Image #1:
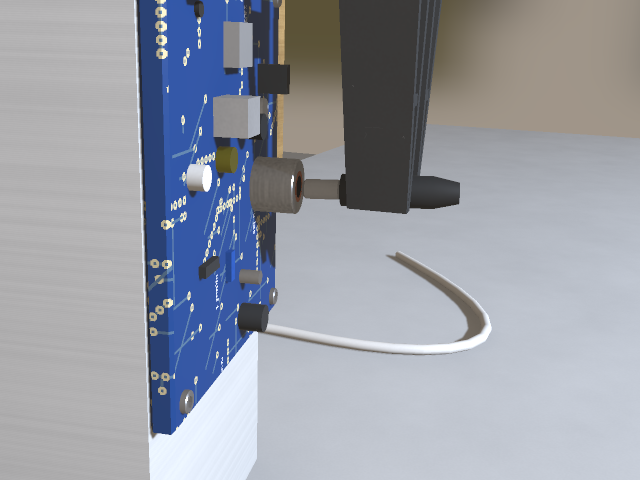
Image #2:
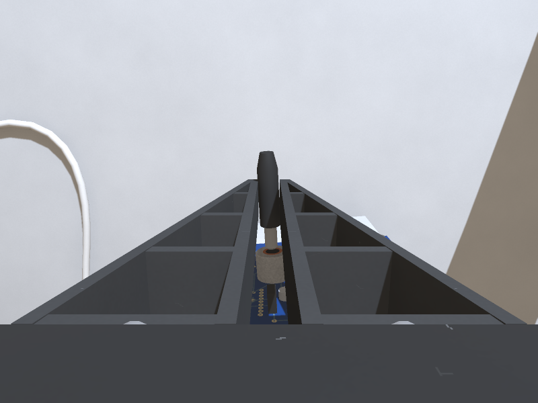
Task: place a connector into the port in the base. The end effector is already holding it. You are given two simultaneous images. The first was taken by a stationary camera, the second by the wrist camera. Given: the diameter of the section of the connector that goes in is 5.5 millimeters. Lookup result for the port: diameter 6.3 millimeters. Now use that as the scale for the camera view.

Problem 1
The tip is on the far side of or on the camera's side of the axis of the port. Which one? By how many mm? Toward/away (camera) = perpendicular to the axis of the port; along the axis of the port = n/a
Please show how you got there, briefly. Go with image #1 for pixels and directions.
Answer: Image #1: tip at (303, 188), port at (298, 186)
Image #2: tip at (271, 248), port at (272, 251)
Let g be the gap along the axis, d the offset away from image #1's camera, and s the offset downward in image #1
s ≈ 0.5 mm
In image #1 it looks 1.3 mm out along the axis: 0.98 g + 0.22 d = 1.3
In image #2 it looks -0.4 mm across the axis (right is positive): -0.98 d + 0.21 s = -0.4
Solving: g = 1.2 mm, d = 0.5 mm
So: 0.5 mm to the far side
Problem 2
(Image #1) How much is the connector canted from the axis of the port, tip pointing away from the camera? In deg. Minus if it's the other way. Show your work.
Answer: If it were straight, the connector would be seen about 78° from end-on
It's seen about 76° from end-on
Its back end leans 78 - 76 = 2° towards the camera, so its tip points away from the camera
So: +2
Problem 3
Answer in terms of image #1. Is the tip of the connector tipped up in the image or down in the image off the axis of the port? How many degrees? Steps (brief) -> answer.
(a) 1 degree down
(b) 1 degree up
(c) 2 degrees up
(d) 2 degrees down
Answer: Tip at (303, 188)
30 mm back along its center line: (411, 191)
If it were straight, that would be at (411, 195)
The difference has a component of 4.0 px up in the image
At about 3.7 px/mm, that's 4.0 / 3.7 = 1.1 mm
Its back end leans asin(1.1 / 30) = 2° that way, so its tip points down in the image
So: d
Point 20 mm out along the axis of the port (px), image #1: (369, 191)
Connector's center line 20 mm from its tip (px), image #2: (269, 205)
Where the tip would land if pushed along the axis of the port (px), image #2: (271, 250)
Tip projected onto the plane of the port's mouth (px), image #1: (299, 188)
